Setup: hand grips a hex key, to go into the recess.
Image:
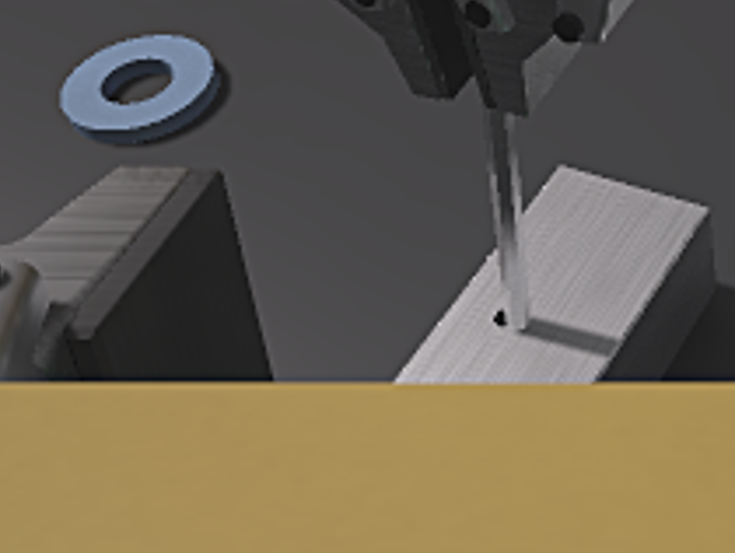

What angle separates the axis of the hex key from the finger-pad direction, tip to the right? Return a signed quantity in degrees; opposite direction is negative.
-10

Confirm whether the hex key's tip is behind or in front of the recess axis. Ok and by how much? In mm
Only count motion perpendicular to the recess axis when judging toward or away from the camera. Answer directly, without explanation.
3 mm in front

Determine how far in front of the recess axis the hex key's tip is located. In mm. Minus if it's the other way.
3

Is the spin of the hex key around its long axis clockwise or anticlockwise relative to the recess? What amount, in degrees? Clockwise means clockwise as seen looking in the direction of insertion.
Hard to tell from this view: probably between 35 degrees clockwise and 10 degrees anticlockwise. I'd look again from closer, or from another side.

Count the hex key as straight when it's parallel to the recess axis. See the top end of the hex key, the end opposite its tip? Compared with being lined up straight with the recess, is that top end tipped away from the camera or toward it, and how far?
Toward the camera, 3 degrees.

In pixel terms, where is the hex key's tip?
(518, 322)

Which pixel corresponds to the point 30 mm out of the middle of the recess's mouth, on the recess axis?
(477, 217)

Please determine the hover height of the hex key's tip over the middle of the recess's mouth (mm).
0

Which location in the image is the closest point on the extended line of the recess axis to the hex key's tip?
(505, 316)

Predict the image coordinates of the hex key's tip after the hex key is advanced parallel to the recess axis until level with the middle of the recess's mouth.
(519, 323)
